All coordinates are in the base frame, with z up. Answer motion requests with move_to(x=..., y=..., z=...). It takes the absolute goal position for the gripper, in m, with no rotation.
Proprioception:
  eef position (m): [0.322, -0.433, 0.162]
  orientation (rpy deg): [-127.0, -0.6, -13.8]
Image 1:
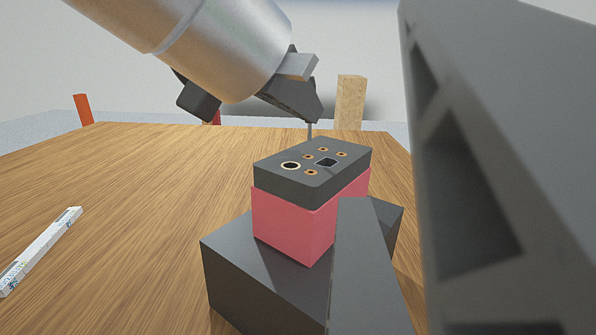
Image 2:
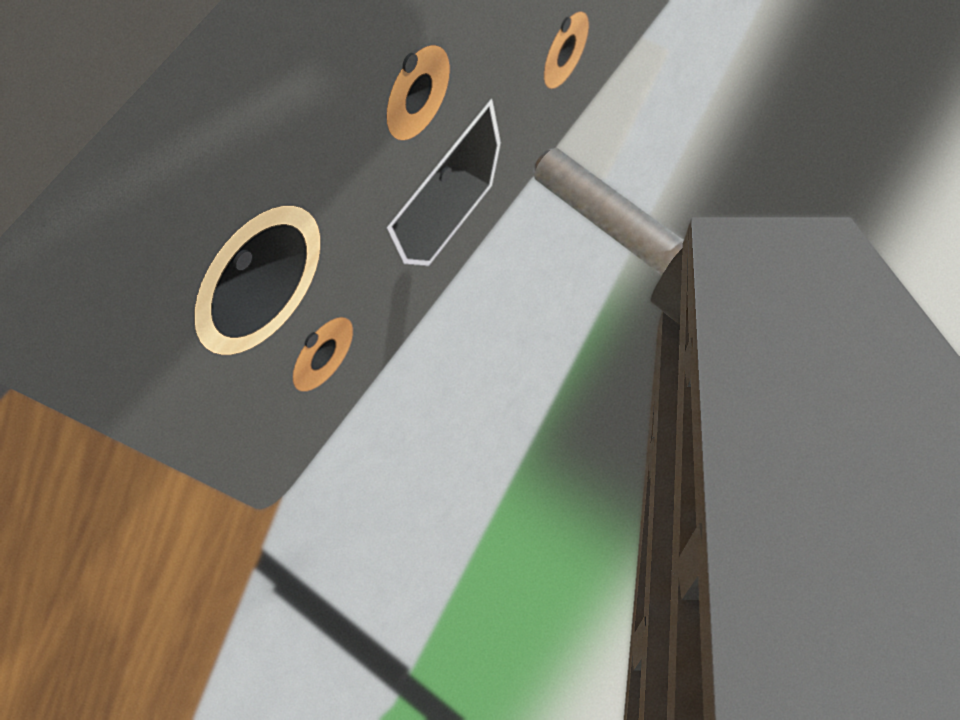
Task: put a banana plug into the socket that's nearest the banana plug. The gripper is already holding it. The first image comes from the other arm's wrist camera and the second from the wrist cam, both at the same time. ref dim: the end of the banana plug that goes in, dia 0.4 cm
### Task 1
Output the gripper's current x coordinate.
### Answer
0.322 m
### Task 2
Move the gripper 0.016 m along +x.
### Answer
move_to(x=0.338, y=-0.433, z=0.162)
